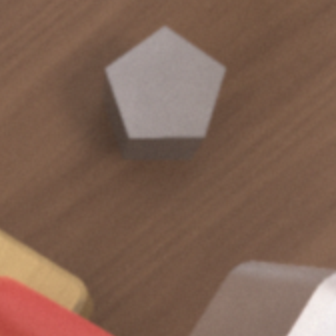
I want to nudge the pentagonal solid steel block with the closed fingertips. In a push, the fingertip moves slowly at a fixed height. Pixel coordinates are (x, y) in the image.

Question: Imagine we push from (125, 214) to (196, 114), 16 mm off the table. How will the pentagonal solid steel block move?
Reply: It slides, and turns counterclockwise by about 35° (seen from above).

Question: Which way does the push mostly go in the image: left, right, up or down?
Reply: up
